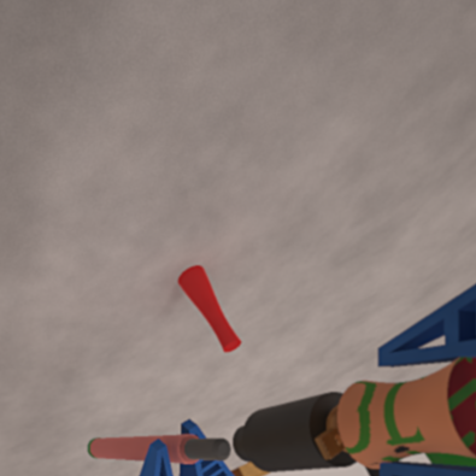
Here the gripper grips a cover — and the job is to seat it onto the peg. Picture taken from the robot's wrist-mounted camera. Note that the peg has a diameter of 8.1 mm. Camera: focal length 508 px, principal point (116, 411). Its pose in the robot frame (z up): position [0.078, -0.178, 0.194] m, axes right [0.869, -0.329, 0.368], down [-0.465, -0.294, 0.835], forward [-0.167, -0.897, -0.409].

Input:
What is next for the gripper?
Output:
Tilt the cover's tail end 5 deg toward the bottom of the picture, pivoting on its leading end. Shift the cover 2 mm toward the bottom of the picture and 2 mm to the near side. Then guide it straight on.
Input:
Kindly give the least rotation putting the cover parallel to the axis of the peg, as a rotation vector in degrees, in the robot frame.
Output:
[4, -3, 1]
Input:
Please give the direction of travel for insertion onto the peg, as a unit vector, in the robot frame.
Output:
[-0.52, -0.72, -0.47]
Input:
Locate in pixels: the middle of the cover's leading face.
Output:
(247, 443)
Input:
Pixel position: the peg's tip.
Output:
(224, 449)
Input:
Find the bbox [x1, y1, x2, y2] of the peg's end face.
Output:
[218, 442, 230, 456]
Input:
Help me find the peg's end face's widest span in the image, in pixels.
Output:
14
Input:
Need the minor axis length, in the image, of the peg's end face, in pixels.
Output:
11
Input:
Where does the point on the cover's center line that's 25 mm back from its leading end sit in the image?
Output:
(301, 435)
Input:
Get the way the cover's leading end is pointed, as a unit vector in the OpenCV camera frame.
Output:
[-0.38, 0.15, 0.91]
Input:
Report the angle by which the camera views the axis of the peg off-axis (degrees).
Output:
35
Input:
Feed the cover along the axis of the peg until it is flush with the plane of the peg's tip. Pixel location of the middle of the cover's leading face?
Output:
(228, 443)
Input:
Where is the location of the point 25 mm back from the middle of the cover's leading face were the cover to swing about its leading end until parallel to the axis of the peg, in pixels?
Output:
(302, 443)
